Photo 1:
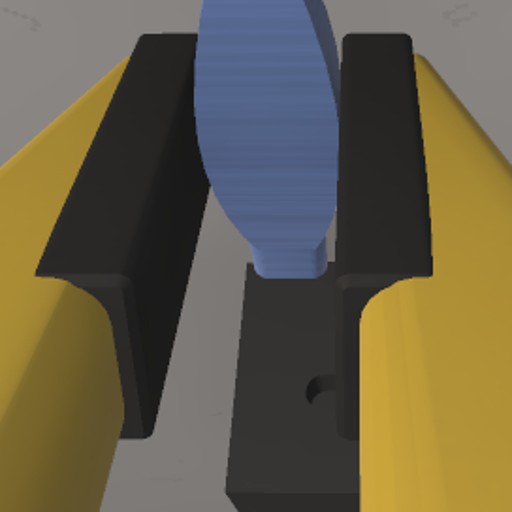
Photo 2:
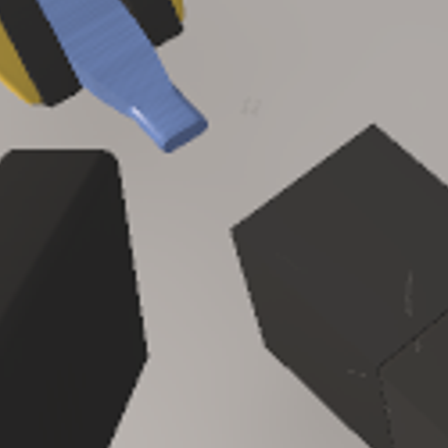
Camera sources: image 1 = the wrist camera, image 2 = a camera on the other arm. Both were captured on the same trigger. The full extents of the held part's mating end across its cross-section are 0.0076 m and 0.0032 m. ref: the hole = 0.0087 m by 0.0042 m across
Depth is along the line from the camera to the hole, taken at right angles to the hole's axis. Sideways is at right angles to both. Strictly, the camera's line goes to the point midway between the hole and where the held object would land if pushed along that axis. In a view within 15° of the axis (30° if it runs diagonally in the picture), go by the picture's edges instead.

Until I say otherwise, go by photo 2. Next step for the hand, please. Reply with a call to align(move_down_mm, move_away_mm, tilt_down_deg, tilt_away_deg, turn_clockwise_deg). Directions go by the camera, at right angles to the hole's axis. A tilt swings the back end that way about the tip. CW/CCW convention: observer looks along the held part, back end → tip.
align(-4.1, -2.7, 4, -1, 1)
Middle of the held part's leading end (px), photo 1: (290, 265)
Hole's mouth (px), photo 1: (340, 391)
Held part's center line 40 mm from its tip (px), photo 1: (258, 10)
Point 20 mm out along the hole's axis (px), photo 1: (324, 326)
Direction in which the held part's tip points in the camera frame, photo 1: [0.01, 0.60, 0.80]
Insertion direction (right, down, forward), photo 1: [0.08, 0.60, 0.80]
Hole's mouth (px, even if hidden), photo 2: (323, 219)
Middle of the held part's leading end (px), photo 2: (185, 136)
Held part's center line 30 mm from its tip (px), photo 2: (69, 11)
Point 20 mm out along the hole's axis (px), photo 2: (227, 133)
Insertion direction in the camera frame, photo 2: [0.71, 0.59, -0.39]
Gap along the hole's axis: 26 mm
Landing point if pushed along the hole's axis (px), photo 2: (309, 249)
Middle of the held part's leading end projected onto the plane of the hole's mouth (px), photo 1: (317, 360)

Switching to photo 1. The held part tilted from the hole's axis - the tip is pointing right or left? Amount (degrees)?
Left, 3.9°
